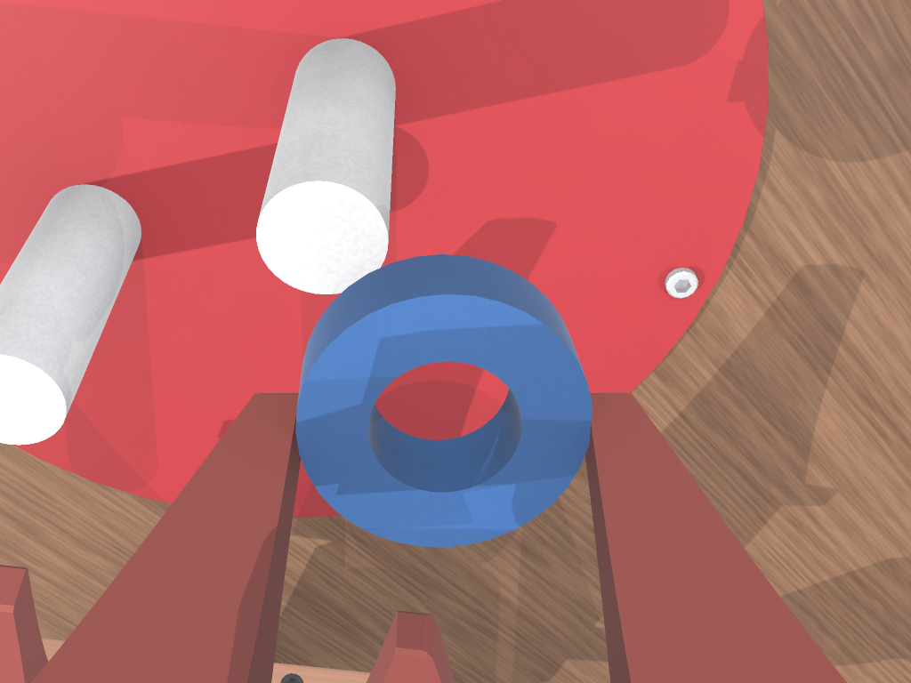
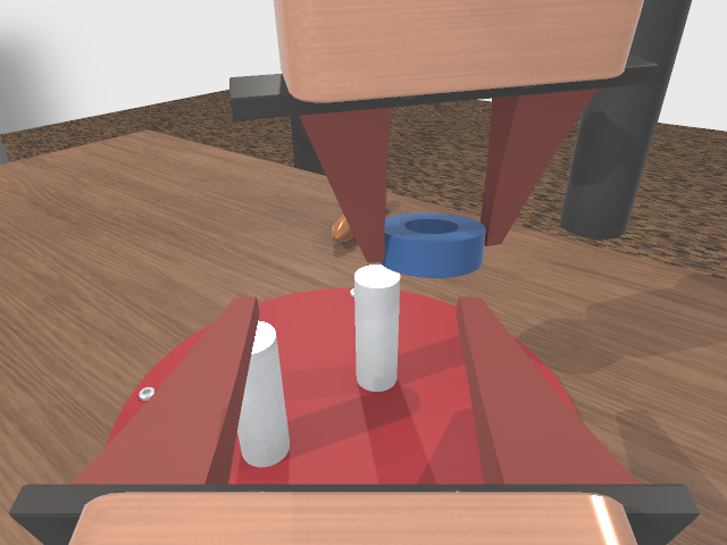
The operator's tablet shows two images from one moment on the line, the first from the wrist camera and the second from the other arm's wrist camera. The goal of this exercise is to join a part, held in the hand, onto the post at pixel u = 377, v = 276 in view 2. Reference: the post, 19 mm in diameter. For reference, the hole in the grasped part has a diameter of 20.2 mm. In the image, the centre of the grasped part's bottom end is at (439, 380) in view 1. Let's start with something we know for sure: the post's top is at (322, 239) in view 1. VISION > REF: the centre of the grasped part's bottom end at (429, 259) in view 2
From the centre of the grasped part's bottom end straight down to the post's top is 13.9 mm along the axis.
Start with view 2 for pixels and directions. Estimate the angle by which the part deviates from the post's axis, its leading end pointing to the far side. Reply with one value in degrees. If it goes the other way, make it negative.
-9
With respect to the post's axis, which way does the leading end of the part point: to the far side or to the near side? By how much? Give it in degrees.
Near side, 9°
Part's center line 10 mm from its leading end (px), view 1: (444, 417)
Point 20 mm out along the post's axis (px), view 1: (310, 320)
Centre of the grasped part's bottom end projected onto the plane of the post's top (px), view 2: (427, 290)
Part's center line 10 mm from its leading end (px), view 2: (431, 233)
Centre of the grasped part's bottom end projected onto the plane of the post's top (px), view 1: (438, 323)
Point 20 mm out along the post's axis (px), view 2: (377, 232)
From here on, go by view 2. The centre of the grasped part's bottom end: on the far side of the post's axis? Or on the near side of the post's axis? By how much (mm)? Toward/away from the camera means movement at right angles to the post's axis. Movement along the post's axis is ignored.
Near side, 9.5 mm
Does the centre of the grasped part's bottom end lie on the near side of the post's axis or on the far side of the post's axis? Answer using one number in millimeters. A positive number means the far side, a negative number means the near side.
-9.5
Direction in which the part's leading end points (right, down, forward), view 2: [0.00, 0.93, 0.36]
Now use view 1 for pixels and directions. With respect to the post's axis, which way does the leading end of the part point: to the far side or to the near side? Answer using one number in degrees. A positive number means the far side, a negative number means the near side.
9
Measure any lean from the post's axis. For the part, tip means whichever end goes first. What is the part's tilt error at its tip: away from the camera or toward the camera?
The tip is off by 9° away from the camera.
